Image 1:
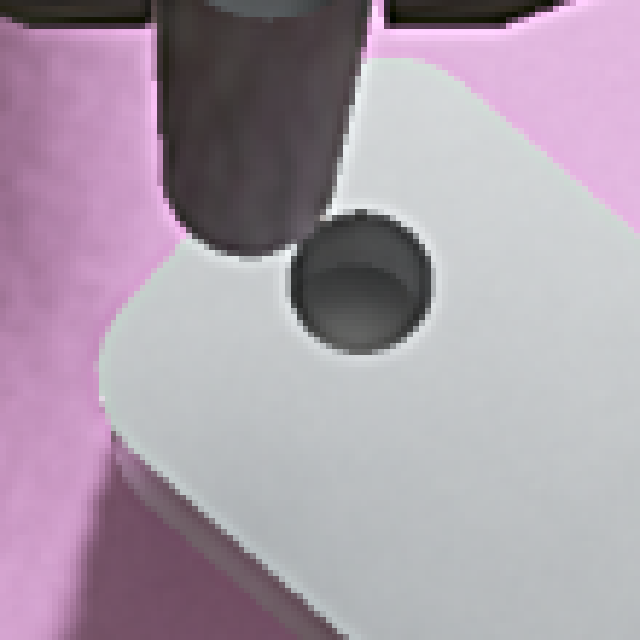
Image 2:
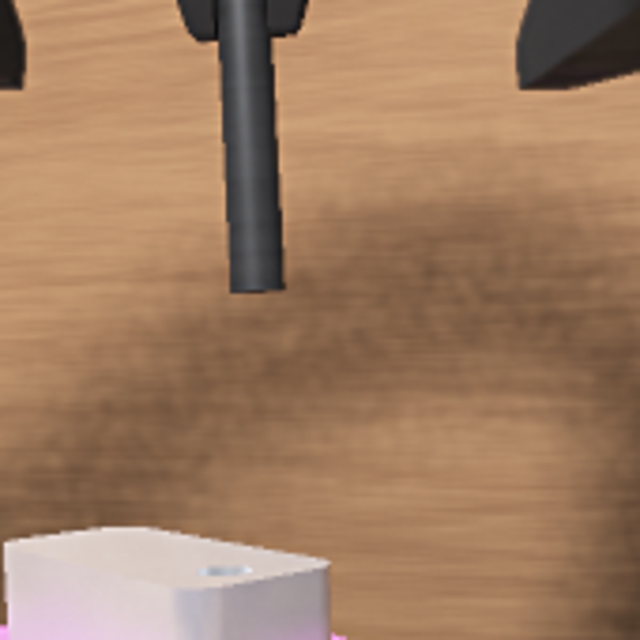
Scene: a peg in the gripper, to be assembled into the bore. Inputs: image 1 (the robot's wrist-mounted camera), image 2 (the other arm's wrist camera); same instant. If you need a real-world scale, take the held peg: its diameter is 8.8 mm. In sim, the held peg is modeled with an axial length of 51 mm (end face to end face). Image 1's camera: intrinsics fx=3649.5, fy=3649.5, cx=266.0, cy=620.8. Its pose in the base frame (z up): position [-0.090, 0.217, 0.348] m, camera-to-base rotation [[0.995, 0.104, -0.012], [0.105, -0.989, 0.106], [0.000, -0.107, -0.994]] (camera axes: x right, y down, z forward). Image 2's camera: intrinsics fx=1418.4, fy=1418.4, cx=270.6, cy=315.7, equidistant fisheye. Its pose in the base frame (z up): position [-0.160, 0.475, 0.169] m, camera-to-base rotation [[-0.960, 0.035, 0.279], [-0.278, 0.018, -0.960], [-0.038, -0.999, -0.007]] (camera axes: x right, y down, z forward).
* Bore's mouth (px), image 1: (360, 282)
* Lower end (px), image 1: (249, 170)
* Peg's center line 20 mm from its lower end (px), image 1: (255, 84)
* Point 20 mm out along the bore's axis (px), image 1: (369, 211)
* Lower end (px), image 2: (257, 291)
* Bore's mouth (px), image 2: (223, 571)
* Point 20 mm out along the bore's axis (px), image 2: (218, 446)
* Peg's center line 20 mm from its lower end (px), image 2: (251, 167)
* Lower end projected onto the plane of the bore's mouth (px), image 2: (268, 567)
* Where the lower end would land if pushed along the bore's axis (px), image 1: (252, 335)

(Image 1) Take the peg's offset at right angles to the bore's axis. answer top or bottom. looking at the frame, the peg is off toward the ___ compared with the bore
bottom

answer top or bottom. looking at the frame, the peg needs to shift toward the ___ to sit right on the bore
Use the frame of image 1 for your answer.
top

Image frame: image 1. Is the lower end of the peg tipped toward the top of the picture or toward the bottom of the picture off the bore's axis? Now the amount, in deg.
2 degrees up

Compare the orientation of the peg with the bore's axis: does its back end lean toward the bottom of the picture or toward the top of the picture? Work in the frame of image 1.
Down

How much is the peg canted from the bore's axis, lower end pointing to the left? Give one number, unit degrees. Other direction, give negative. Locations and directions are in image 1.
1

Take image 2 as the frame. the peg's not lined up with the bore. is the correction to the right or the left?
to the left
